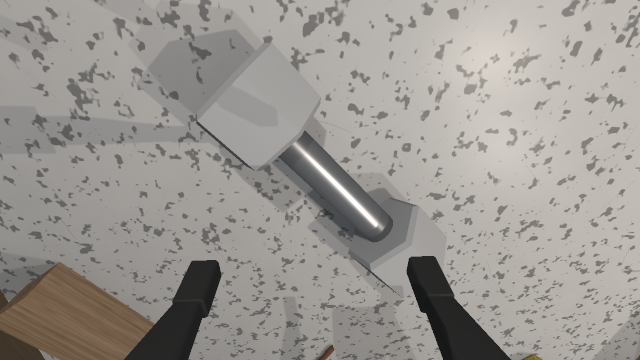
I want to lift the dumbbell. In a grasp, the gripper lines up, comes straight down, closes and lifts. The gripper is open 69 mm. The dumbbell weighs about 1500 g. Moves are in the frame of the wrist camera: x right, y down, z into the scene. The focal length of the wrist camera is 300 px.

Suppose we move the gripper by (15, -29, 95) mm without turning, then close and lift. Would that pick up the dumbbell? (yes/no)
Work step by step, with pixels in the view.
Open fingertips: (288, 184) and (388, 183)
Their height above the table: 28 mm
Way in: clear.
The fingers overlap it by 13 mm from their tips.
They meet a corner or a slope.
That's too steep for friction to hold.
Answer: no
